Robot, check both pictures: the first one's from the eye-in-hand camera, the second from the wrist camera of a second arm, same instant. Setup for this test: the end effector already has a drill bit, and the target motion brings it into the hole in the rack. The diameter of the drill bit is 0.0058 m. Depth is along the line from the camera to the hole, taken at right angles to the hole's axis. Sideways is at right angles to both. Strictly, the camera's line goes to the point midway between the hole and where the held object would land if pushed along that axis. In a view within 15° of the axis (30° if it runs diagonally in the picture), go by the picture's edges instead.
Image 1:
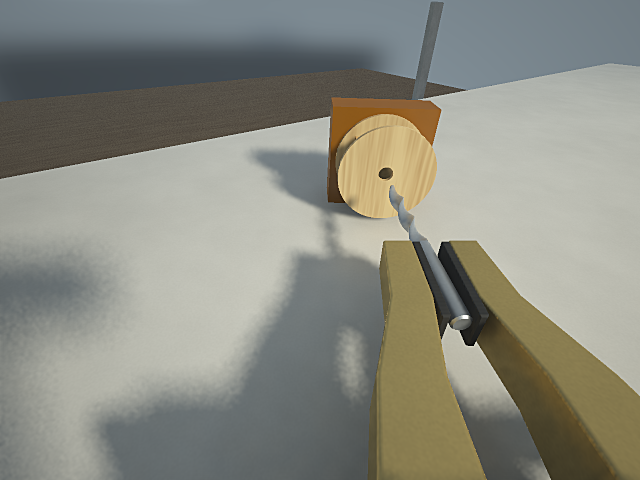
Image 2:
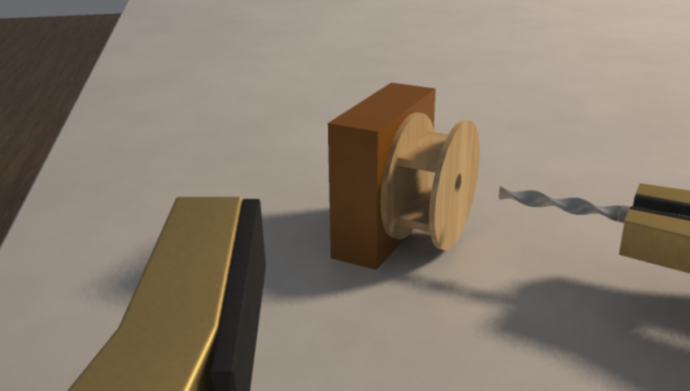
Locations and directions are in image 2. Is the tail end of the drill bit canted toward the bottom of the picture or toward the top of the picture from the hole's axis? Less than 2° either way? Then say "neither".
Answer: neither
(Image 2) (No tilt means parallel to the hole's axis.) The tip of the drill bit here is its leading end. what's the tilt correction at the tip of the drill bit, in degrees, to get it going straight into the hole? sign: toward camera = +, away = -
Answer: -2°
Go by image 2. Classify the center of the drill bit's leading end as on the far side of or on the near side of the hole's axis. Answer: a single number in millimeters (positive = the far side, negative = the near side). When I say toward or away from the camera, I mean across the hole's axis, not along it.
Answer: 0.3
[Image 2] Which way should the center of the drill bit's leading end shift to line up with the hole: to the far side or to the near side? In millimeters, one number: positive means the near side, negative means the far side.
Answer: 0.3
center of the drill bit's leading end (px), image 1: [392, 190]
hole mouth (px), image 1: [385, 174]
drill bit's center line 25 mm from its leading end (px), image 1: [408, 222]
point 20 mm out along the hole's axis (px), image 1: [394, 194]
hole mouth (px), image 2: [458, 183]
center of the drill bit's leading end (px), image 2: [499, 192]
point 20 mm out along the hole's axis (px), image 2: [513, 193]
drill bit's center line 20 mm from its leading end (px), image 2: [558, 203]
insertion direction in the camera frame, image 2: [-0.89, -0.19, 0.42]
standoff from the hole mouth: 15.2 mm
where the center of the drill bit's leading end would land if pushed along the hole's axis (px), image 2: [458, 184]
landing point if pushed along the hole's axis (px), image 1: [385, 175]
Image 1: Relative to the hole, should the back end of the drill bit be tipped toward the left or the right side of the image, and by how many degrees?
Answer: Toward the left side, 2 degrees
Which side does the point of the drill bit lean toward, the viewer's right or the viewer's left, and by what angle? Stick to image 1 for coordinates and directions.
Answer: The viewer's left, 2°
